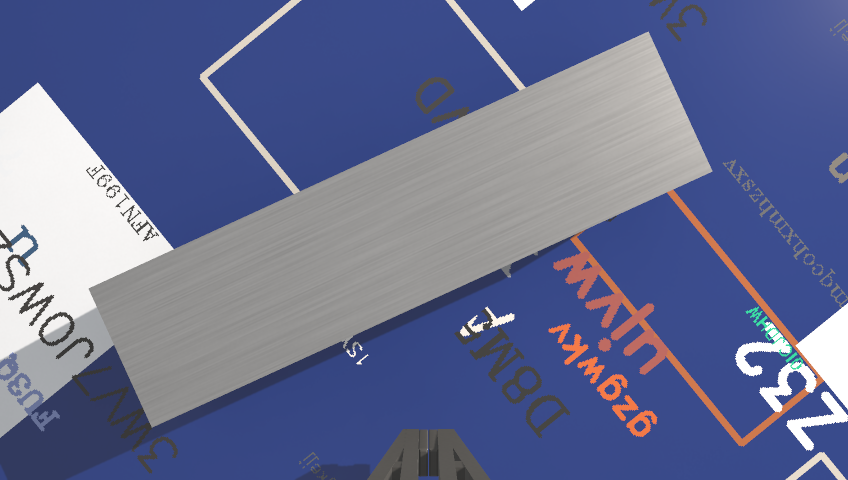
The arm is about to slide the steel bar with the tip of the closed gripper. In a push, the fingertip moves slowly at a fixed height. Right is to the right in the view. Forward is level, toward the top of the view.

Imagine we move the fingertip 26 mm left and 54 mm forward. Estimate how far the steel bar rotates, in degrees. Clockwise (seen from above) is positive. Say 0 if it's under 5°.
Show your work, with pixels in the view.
The push goes from (428, 441) to (330, 238).
In the view, it goes mostly up.
The center of mass is at (402, 231).
The push's line passes left of the center of mass.
Pushing up, left of the center of mass, turns it clockwise.
Answer: 22

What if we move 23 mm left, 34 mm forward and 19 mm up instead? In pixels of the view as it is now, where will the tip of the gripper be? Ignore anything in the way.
(330, 327)
